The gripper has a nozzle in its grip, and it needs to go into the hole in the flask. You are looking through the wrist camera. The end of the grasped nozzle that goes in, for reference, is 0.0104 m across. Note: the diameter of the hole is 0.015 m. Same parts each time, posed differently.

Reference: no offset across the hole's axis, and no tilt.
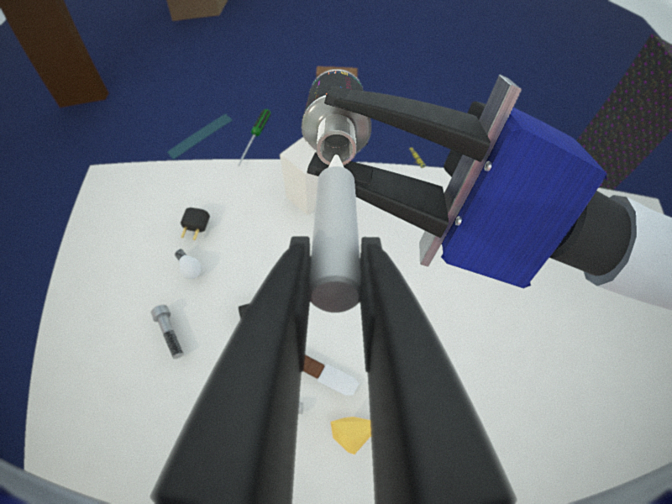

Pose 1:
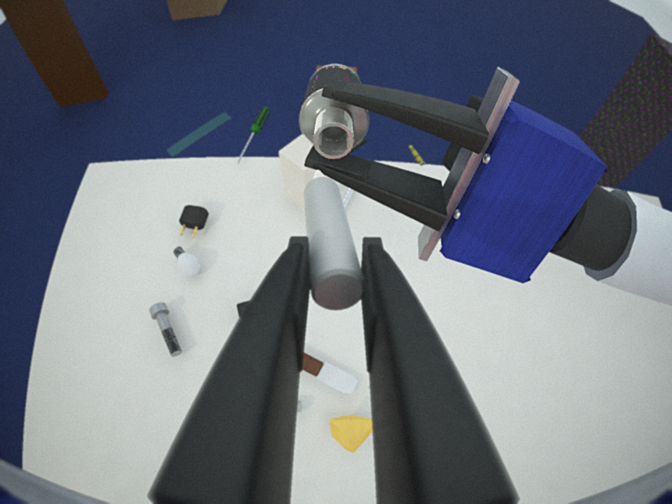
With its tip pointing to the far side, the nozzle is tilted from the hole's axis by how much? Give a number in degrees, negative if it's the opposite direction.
+6
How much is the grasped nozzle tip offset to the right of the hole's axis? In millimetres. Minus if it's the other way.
-6
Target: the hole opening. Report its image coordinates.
(333, 141)

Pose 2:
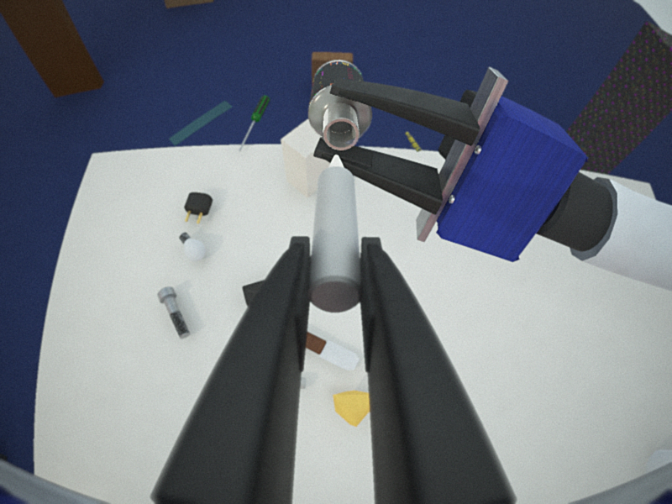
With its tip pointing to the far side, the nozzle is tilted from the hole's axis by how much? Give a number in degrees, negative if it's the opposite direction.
+3
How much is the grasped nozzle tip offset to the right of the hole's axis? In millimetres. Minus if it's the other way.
-3
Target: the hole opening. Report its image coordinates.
(341, 134)

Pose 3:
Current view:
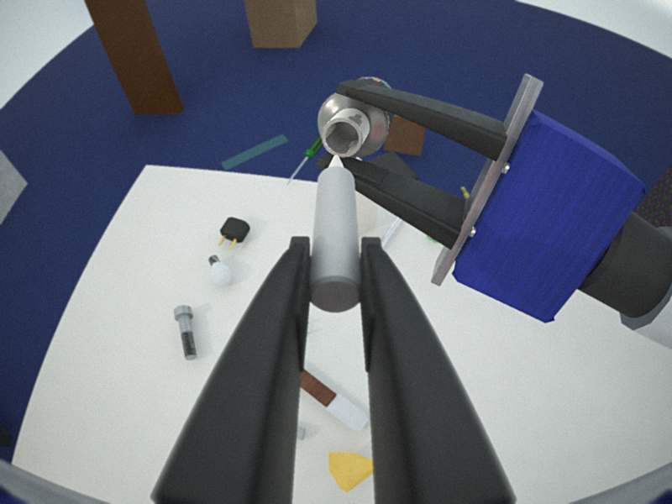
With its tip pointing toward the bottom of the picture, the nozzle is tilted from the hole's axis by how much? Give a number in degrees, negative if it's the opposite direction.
-7
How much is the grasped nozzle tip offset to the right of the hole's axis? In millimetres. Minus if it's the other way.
-2
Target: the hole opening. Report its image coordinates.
(341, 137)

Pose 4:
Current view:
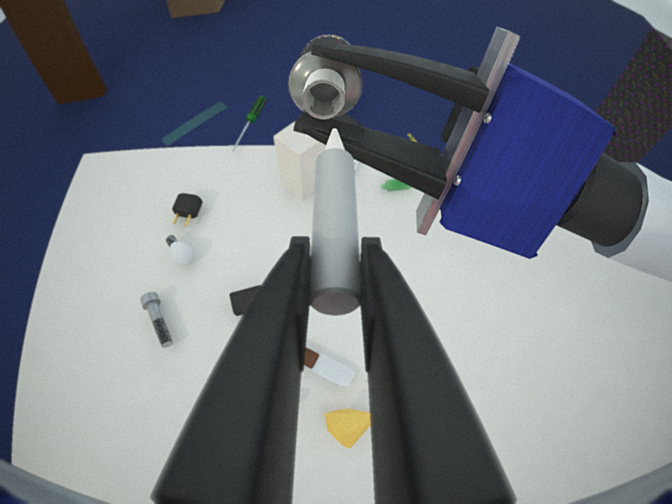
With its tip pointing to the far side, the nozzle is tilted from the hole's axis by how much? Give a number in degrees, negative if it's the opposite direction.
-11
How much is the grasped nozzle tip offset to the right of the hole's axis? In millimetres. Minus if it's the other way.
+6
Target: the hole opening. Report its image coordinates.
(323, 99)

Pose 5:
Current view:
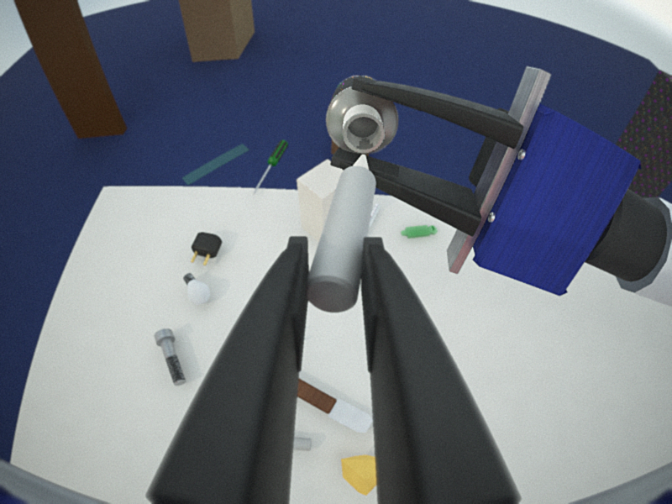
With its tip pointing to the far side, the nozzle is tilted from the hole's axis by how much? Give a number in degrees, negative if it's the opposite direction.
-8
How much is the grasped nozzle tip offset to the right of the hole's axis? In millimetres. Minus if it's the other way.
-1
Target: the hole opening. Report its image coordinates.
(363, 133)

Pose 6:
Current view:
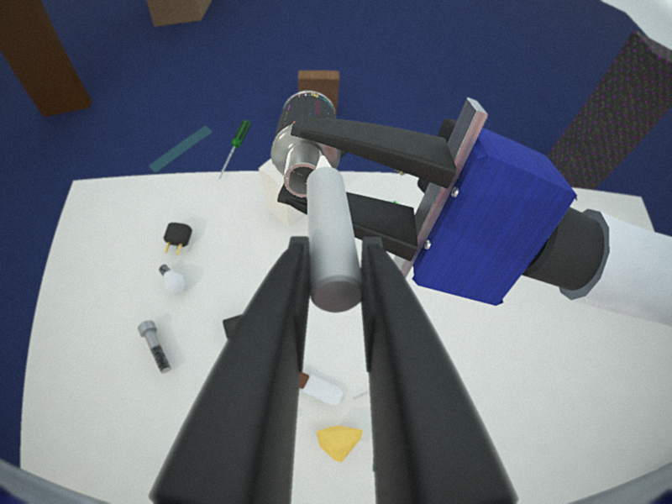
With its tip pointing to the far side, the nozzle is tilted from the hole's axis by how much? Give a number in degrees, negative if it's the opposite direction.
0
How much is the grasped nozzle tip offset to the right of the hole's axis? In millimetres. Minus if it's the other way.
+8
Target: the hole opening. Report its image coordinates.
(303, 180)

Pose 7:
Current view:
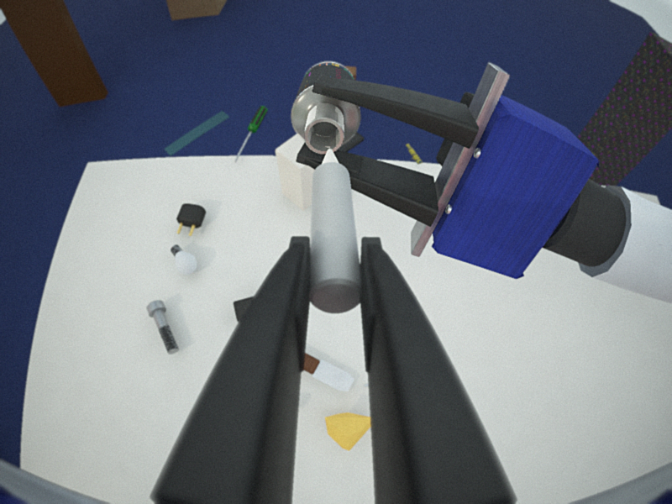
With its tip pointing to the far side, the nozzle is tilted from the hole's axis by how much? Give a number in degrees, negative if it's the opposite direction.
-2
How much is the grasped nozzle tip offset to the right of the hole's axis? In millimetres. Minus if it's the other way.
+3
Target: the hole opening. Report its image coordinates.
(324, 136)
